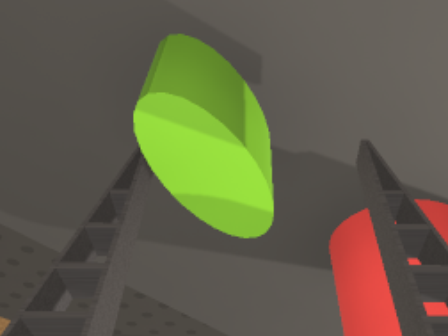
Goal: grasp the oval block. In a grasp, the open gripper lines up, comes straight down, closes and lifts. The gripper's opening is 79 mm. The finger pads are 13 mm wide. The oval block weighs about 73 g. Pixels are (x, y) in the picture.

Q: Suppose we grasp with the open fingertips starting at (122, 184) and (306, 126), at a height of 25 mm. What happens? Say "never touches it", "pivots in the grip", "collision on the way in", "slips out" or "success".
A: success
